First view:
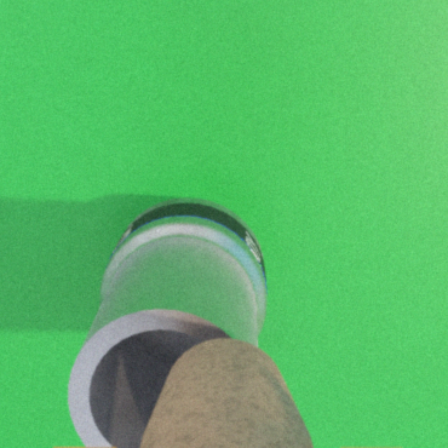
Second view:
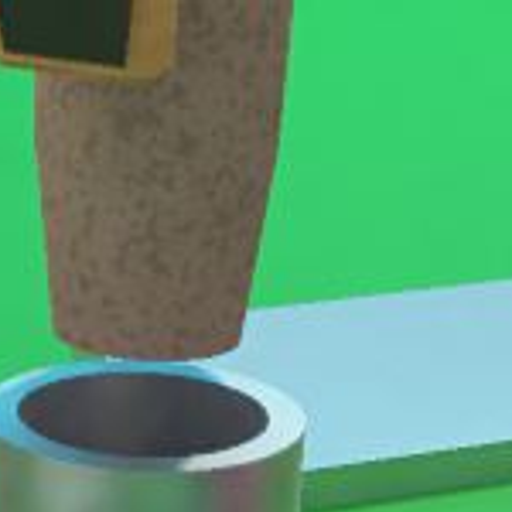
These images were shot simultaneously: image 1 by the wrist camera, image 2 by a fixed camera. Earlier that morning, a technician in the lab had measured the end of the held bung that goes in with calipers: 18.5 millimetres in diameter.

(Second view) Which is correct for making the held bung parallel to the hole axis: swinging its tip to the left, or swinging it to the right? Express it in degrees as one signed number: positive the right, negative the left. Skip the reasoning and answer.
+1
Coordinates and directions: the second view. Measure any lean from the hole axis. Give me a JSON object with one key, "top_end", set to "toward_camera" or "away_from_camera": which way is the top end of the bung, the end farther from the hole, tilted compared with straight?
{"top_end": "away_from_camera"}
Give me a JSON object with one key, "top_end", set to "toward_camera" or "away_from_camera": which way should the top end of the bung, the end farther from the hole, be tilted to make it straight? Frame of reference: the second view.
{"top_end": "toward_camera"}
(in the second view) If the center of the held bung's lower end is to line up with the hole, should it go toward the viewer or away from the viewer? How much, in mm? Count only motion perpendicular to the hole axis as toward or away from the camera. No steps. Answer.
8 mm toward
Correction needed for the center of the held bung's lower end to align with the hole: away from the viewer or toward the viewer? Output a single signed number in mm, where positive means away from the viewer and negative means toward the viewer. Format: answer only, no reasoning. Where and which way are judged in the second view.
-8
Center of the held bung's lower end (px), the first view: (225, 394)
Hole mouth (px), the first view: (163, 399)
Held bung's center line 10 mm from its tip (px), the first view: (226, 438)
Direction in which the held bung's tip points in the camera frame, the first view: [0.01, -0.20, 0.98]
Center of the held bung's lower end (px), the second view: (147, 333)
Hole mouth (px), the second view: (143, 413)
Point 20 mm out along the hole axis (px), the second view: (153, 152)
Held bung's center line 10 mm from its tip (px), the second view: (153, 206)
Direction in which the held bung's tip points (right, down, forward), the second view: [-0.06, 0.90, 0.42]
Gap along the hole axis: 3 mm
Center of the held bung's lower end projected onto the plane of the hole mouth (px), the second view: (145, 376)
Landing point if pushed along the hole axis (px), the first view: (225, 380)
